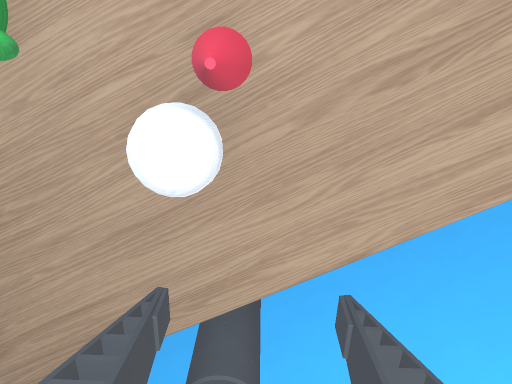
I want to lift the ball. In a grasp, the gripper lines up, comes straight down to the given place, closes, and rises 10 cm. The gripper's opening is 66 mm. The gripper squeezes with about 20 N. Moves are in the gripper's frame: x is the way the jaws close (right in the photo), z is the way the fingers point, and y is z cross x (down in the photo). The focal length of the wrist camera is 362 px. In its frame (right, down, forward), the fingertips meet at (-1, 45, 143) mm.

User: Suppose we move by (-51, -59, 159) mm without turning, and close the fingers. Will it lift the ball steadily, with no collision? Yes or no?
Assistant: No

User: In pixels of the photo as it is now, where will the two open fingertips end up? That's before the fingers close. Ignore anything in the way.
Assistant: (147, 95) and (236, 98)

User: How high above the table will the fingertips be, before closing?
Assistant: 39 mm
